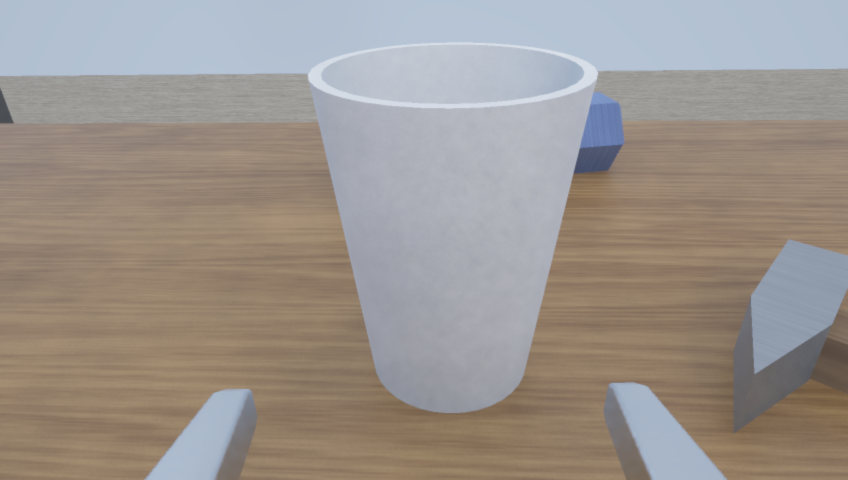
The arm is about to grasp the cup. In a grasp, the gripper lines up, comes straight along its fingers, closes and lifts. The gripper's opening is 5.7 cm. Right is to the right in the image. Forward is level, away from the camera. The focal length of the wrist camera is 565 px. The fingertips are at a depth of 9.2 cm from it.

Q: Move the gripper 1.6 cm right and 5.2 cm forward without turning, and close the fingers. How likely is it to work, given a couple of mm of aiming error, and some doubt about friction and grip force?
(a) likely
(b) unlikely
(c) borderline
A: b
